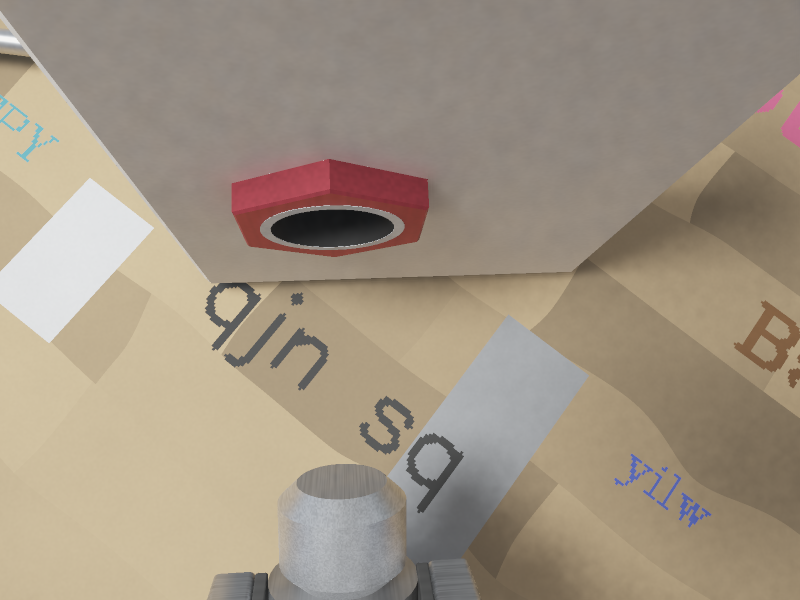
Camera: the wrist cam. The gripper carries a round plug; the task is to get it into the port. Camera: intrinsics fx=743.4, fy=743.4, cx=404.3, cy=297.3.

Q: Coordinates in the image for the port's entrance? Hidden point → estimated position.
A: [332, 229]

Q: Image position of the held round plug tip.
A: [341, 480]

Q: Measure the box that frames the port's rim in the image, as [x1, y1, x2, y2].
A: [270, 209, 393, 246]

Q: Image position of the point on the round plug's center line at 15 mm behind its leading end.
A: [343, 582]

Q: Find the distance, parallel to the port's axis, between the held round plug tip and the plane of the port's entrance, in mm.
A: 36 mm

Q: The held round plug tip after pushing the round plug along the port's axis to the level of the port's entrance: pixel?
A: [333, 229]

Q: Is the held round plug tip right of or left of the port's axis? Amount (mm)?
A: 0 mm

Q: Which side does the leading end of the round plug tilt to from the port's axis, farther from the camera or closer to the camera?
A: closer
